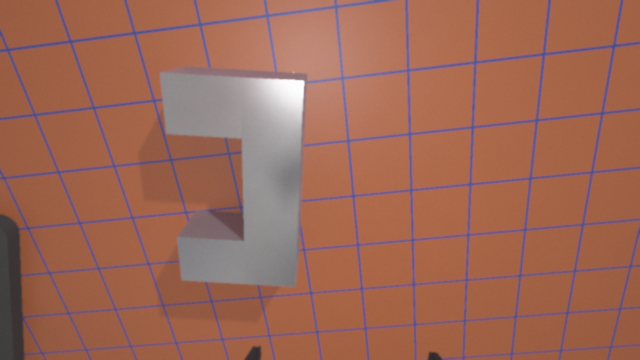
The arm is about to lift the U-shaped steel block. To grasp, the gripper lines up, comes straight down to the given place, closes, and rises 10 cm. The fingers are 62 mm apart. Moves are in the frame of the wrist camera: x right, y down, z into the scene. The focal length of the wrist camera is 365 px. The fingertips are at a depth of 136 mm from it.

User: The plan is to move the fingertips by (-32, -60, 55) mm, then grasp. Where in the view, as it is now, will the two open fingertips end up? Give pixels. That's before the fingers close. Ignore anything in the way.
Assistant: (216, 186) and (334, 189)

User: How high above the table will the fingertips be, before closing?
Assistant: 21 mm

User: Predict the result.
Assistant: It's held firmly, and lifts cleanly.
